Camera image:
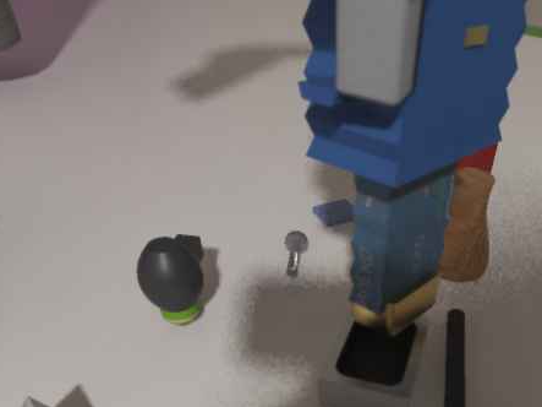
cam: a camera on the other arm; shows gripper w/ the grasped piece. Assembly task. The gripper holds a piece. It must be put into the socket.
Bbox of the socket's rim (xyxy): [335, 310, 416, 386]

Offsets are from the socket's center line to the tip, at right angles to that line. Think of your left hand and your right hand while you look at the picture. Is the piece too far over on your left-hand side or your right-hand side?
It's too far over on the right-hand side.

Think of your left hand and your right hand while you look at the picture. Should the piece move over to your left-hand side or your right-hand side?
It should move over to the left-hand side.

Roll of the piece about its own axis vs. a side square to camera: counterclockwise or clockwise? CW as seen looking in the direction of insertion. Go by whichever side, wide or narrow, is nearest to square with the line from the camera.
Clockwise
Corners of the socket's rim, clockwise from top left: [361, 310], [416, 322], [398, 386], [335, 371]
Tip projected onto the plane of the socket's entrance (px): [392, 325]

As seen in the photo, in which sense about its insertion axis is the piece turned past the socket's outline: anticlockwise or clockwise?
clockwise
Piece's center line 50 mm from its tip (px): [411, 148]
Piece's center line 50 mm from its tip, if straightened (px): [413, 156]

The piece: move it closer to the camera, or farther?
Closer

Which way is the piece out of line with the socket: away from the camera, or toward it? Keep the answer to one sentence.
It is out of line away from the camera.
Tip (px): [393, 310]
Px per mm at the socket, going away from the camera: 2.2

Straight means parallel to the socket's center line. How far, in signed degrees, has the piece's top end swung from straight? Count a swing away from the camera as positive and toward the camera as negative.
+5.5°

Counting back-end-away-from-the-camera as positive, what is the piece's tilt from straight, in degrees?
5.5 degrees
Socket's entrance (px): [378, 345]
